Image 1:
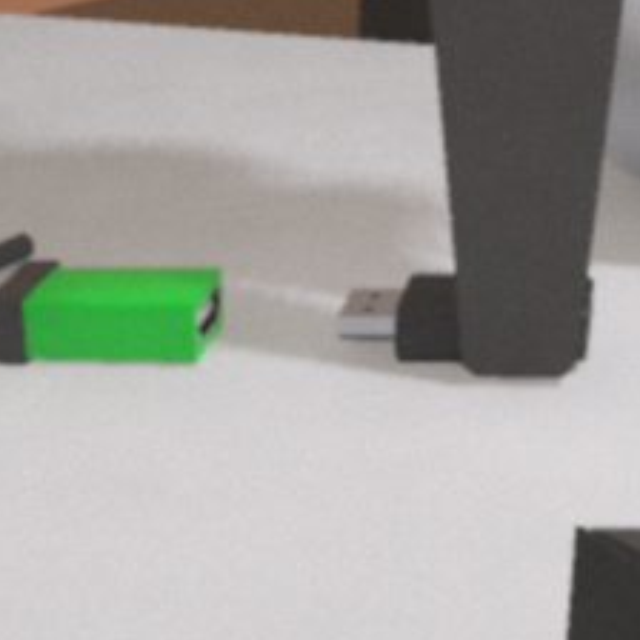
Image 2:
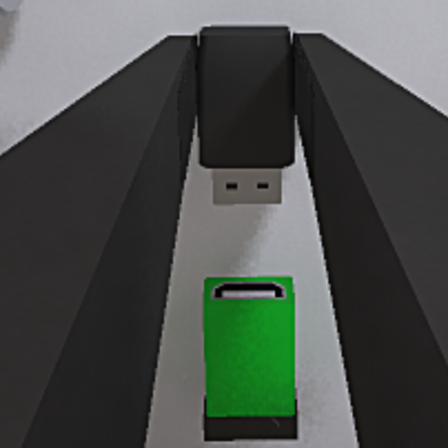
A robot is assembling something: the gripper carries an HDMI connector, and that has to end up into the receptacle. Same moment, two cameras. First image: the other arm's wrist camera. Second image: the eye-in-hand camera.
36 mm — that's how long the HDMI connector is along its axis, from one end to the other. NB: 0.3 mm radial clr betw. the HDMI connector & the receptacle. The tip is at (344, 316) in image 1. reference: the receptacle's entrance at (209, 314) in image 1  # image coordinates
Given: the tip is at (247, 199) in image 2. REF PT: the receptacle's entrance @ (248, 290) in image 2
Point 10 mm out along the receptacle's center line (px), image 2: (248, 248)
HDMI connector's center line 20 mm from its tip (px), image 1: (477, 317)
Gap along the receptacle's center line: 21 mm
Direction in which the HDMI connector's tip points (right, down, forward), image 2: [0.01, 0.97, 0.26]
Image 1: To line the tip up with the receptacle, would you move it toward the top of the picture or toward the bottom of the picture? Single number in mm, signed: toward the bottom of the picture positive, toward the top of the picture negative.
0
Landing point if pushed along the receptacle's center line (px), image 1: (209, 314)
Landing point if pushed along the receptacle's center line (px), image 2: (248, 290)
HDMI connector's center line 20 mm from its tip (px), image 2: (246, 108)
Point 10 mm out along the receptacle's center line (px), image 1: (271, 315)
